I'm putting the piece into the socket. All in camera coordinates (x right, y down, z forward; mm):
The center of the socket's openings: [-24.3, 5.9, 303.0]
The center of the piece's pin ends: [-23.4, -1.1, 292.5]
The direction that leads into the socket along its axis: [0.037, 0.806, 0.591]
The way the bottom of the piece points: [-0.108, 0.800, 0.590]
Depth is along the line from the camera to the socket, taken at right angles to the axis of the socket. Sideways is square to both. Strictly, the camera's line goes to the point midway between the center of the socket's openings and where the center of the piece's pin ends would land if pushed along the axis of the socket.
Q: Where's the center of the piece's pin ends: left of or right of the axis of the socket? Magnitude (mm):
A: Right, 0.8 mm
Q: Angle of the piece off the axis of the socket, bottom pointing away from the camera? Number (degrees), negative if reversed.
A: 1.2
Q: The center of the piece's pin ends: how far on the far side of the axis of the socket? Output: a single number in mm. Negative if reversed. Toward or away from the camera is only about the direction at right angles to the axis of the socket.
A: -4.5
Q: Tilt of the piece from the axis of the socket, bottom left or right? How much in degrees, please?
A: Left, 8.3 degrees
